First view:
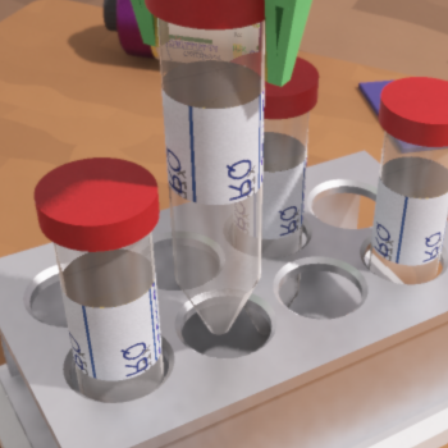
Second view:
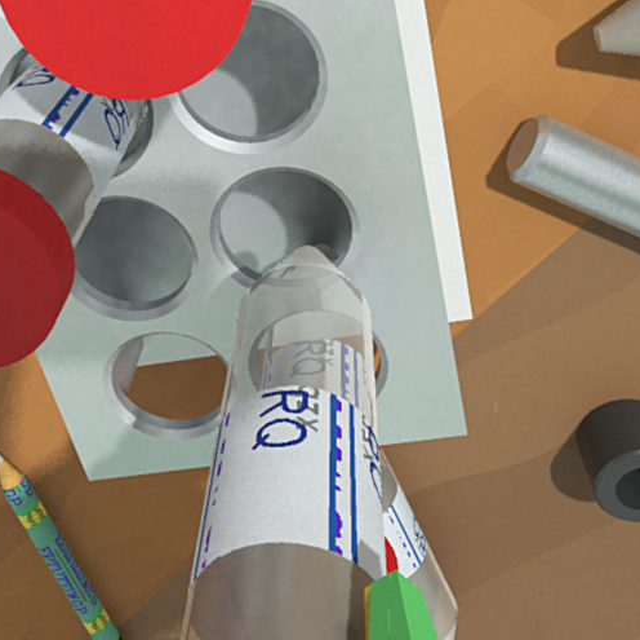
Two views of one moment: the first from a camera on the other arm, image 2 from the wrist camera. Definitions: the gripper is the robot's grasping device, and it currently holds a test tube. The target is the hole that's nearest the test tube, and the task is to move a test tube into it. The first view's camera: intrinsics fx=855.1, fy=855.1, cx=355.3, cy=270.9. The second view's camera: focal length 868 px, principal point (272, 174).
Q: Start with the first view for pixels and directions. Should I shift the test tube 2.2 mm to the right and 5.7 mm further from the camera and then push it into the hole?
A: Yes. It's already straight, so go ahead.
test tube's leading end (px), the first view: (219, 327)
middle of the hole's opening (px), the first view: (226, 322)
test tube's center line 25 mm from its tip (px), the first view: (217, 264)
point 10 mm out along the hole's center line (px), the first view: (226, 298)
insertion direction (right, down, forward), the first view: [-0.08, 0.76, 0.64]
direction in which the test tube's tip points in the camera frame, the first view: [-0.08, 0.76, 0.64]
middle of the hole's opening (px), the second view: (284, 235)
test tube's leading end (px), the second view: (307, 258)
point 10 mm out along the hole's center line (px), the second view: (281, 260)
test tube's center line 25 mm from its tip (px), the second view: (303, 331)
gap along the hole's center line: 3.2 mm
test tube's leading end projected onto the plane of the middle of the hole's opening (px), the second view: (308, 250)
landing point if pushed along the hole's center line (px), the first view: (219, 335)
